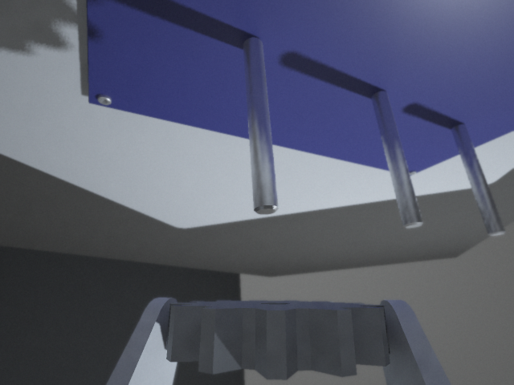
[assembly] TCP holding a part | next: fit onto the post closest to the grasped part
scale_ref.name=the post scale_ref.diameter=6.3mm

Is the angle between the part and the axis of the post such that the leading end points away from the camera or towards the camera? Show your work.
Leading end at (274, 303)
10 mm back along its center line: (275, 348)
If it were straight, that would be at (278, 348)
The difference has a component of 0.2 px away from the camera
At about 0.65 px/mm, that's 0.2 / 0.65 = 0.3 mm
Its tail end leans asin(0.3 / 10) = 2° that way, so its leading end points towards the camera
Final answer: Towards

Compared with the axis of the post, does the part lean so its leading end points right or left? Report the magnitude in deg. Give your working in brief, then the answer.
Leading end at (274, 303)
10 mm back along its center line: (275, 348)
If it were straight, that would be at (278, 348)
The difference has a component of 3.1 px left
At about 4.19 px/mm, that's 3.1 / 4.19 = 0.7 mm
Its tail end leans asin(0.7 / 10) = 4° that way, so its leading end points right
Final answer: 4 degrees right

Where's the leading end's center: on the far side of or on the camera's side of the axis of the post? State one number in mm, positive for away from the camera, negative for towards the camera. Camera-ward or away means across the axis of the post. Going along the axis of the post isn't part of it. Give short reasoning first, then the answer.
Leading end at (274, 303), post at (266, 211)
Gap along the axis ≈ 21.7 mm
Pushed straight on, it lands at (267, 220)
Its miss has a component of 8.6 px away from the camera
Scale that way ≈ 1.07 px/mm
Offset = 8.6 / 1.07 = 8.0 mm
Final answer: 8.0

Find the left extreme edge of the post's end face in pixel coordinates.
(256, 212)

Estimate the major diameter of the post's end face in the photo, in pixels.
20

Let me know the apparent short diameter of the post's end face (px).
6

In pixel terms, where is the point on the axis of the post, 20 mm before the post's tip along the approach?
(273, 296)

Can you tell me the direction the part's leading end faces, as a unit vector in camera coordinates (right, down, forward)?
[0.01, -0.95, 0.31]
